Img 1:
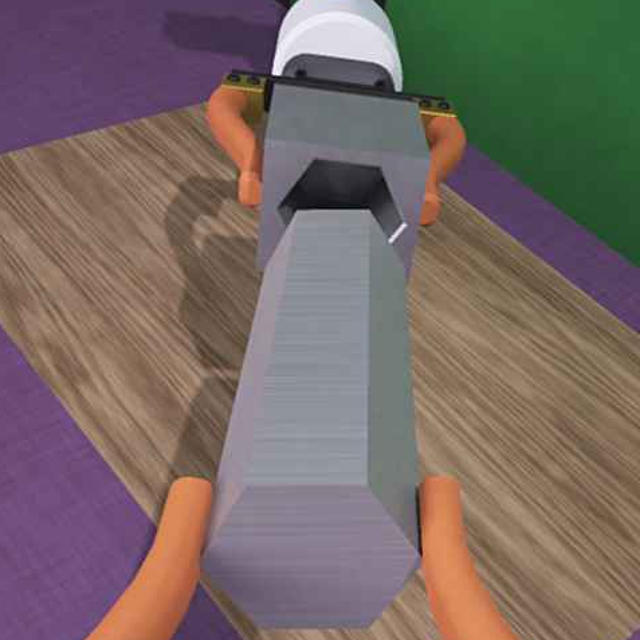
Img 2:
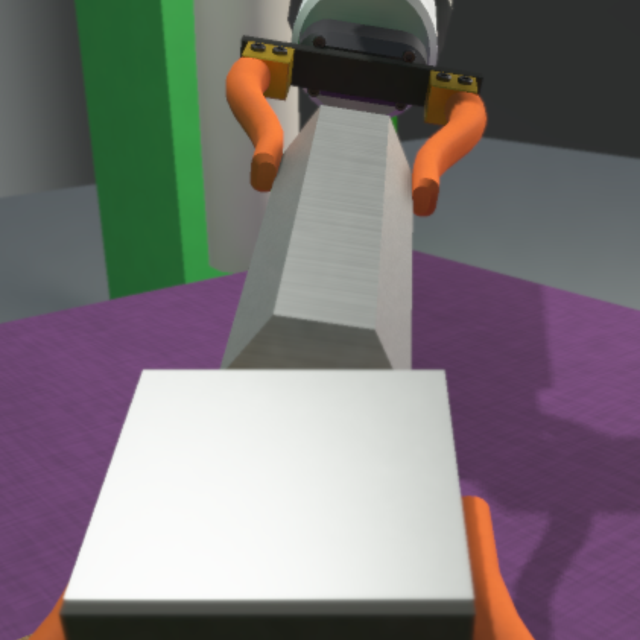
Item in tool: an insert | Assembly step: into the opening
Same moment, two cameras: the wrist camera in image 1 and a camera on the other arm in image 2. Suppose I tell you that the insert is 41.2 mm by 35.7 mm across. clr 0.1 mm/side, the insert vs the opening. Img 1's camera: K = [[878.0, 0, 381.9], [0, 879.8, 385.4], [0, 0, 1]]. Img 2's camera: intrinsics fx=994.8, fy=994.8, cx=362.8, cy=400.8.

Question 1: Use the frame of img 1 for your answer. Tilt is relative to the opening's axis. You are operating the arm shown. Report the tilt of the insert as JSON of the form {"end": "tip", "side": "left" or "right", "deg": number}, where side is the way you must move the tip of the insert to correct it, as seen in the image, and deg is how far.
{"end": "tip", "side": "left", "deg": 2}

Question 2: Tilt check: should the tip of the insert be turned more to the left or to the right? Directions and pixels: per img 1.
left

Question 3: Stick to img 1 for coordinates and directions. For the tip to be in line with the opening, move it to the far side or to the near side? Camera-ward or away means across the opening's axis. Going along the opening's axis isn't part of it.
Near side

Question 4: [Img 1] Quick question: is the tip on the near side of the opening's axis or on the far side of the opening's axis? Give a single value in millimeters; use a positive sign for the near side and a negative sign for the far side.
-1.8

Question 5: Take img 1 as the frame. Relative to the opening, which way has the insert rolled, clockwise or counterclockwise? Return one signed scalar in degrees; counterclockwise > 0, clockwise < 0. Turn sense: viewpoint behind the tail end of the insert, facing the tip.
8

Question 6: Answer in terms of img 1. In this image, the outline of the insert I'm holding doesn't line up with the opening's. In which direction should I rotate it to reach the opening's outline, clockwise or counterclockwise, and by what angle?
Clockwise, 8°.

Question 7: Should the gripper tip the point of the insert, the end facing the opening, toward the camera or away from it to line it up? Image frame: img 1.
Toward the camera

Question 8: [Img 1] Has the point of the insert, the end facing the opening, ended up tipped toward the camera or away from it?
Away from it
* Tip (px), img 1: (335, 266)
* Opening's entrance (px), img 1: (340, 217)
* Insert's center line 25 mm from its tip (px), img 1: (332, 307)
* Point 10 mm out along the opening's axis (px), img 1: (340, 230)
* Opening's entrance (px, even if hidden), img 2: (298, 475)
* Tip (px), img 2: (314, 393)
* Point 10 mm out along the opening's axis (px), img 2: (301, 443)
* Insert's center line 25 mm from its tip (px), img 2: (323, 331)
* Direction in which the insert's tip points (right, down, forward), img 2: [-0.04, 0.59, -0.81]
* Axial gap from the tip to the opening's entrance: 30.5 mm
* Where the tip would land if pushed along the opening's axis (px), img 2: (307, 484)
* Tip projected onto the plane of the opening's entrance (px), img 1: (334, 222)

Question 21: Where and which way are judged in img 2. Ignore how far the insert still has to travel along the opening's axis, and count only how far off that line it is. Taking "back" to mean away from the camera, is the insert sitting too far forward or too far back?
too far back

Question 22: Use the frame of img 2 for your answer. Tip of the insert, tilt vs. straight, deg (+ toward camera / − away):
-2°

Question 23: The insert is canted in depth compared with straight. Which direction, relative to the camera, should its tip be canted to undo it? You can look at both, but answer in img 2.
Toward the camera

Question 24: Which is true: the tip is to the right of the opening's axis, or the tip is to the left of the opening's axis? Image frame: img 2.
Right

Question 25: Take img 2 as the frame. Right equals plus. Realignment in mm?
-1.7 mm
